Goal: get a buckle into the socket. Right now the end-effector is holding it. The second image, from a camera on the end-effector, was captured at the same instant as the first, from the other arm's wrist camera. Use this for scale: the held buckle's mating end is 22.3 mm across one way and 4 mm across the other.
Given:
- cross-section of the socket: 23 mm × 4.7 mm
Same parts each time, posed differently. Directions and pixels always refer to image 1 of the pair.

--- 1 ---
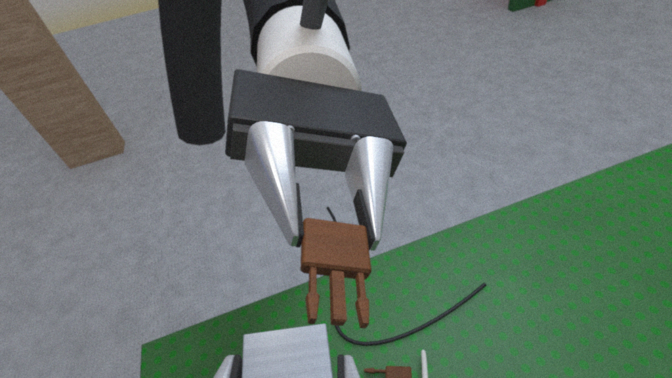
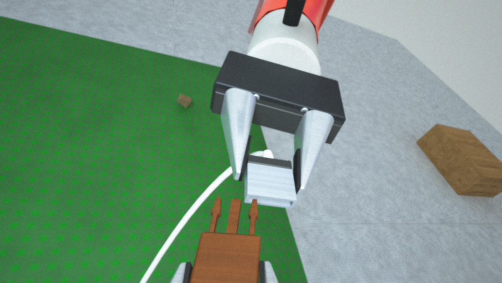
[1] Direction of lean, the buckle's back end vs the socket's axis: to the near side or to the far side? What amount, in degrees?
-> 0.6° to the near side
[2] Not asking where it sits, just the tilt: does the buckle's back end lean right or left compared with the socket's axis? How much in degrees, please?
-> 5.8° right
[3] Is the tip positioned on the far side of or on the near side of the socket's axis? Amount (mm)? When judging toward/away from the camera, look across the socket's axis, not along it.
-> 0.6 mm to the far side
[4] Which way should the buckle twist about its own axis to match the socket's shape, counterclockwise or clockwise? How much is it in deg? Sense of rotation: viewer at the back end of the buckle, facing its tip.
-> 15.0° clockwise
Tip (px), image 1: [338, 323]
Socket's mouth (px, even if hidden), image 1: [286, 334]

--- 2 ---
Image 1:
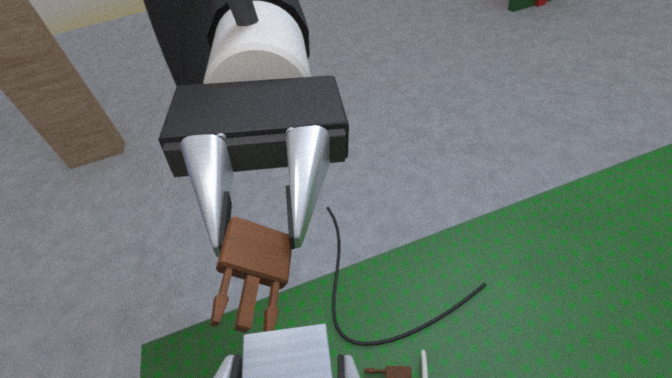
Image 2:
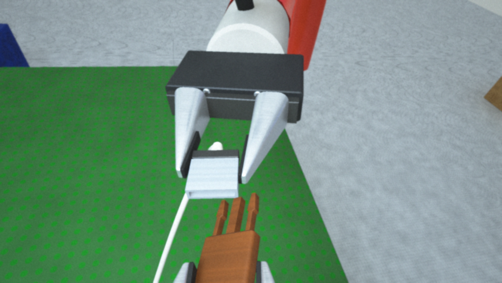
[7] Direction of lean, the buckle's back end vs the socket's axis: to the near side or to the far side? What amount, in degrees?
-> 1.6° to the near side
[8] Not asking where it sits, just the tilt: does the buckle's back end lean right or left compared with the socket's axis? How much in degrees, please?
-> 8.3° right
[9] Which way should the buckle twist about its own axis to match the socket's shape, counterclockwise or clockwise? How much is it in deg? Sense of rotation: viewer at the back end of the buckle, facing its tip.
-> 29.3° clockwise
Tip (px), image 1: [242, 330]
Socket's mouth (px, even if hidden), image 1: [286, 334]

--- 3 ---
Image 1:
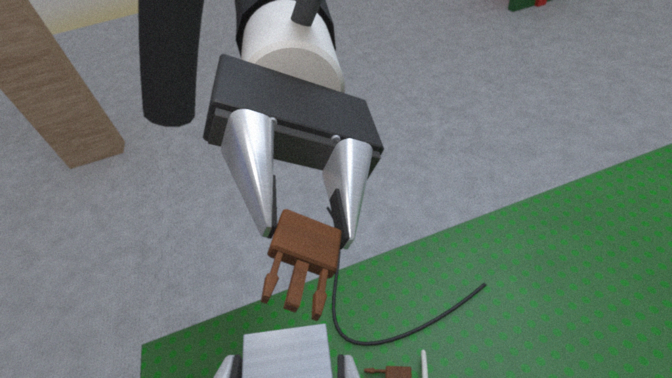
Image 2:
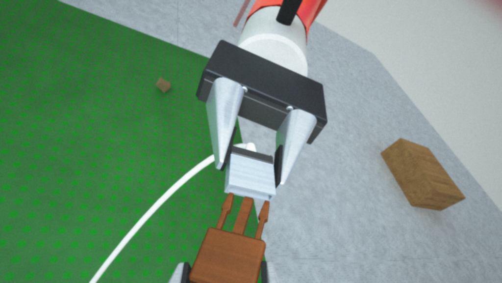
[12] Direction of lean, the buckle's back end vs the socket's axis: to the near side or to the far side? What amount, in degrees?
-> 7.2° to the far side
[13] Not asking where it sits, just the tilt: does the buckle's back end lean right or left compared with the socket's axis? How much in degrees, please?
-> 14.4° right
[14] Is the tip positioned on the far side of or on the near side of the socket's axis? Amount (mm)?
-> 4.5 mm to the near side
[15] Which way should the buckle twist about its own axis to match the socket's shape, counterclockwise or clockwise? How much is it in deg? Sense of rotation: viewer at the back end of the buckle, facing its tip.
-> 23.5° clockwise
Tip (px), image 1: [291, 308]
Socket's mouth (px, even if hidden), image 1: [286, 334]

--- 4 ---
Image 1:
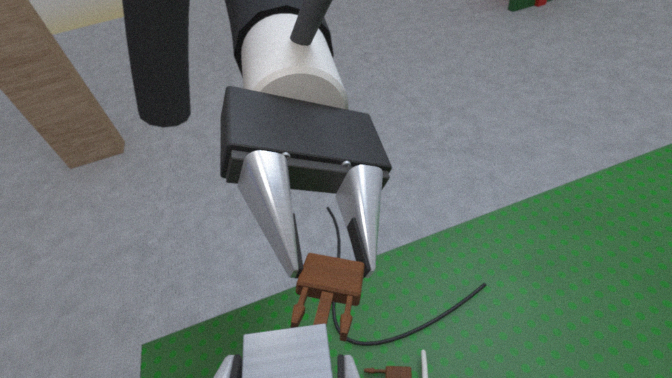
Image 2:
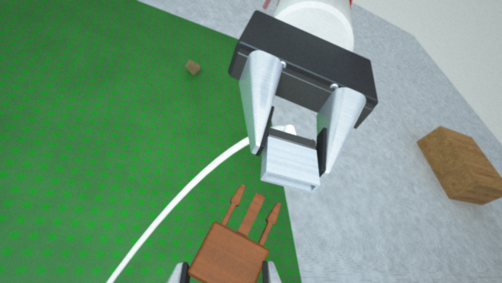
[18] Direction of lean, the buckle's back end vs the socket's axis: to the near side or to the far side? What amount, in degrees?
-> 20.5° to the far side
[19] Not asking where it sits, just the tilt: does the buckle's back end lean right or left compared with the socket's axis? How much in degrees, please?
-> 16.3° right
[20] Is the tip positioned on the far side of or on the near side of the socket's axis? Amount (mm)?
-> 9.3 mm to the far side
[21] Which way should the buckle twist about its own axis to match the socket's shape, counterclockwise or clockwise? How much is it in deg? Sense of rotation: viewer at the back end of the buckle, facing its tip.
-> 7.0° clockwise
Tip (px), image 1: [318, 331]
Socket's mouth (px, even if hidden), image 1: [286, 334]

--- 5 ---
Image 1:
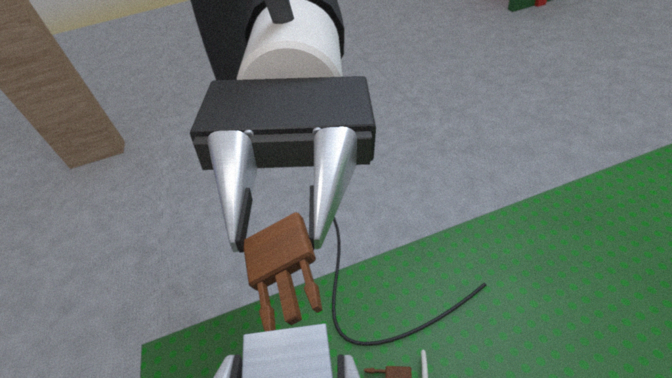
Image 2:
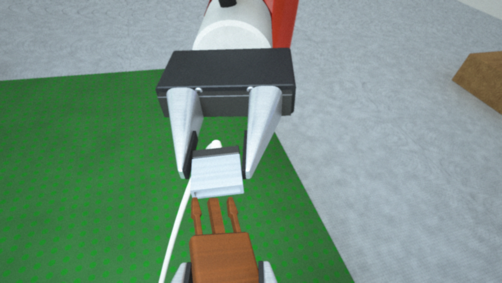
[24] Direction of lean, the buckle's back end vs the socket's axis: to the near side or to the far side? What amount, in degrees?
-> 1.3° to the far side
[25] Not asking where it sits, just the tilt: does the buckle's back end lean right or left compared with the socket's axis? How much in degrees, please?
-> 8.5° left
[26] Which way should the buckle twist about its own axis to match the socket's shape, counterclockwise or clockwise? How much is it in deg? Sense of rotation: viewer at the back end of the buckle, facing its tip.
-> 23.6° counterclockwise
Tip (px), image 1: [293, 321]
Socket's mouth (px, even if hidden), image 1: [286, 334]
